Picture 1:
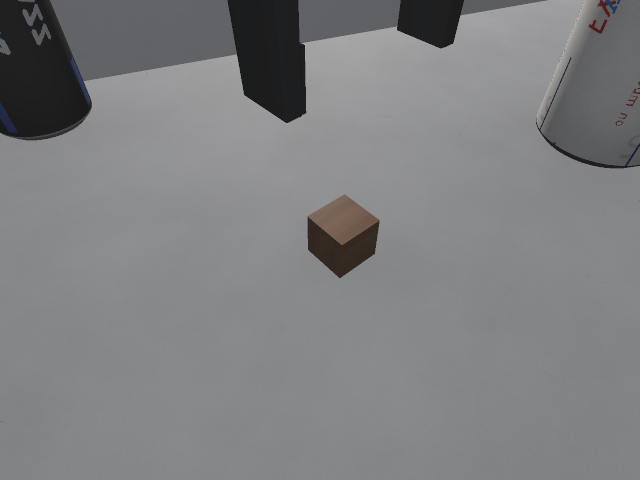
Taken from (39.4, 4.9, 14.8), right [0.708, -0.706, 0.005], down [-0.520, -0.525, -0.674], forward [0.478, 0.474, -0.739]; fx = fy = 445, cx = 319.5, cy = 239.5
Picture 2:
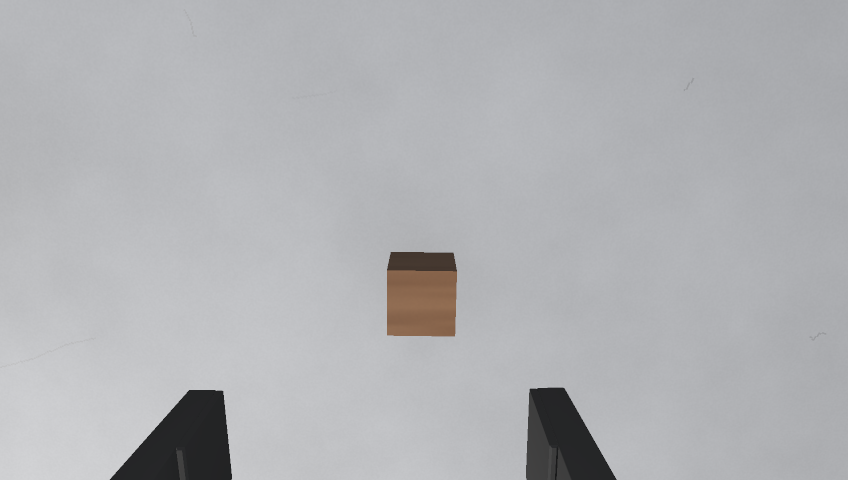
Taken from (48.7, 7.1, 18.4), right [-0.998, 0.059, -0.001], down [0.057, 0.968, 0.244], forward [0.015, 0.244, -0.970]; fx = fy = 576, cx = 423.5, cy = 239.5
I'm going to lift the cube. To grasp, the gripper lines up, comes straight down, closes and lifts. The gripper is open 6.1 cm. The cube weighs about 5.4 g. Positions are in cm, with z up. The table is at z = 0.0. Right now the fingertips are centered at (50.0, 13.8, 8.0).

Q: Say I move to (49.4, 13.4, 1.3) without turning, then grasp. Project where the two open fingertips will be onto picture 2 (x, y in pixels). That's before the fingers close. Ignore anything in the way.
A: (314, 301) and (508, 300)

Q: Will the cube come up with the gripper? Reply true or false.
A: true

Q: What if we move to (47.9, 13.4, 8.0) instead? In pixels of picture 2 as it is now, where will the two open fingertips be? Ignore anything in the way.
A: (329, 414) and (631, 412)

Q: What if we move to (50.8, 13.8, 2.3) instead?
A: (265, 328) and (469, 327)

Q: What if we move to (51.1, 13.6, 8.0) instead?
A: (173, 430) and (473, 428)
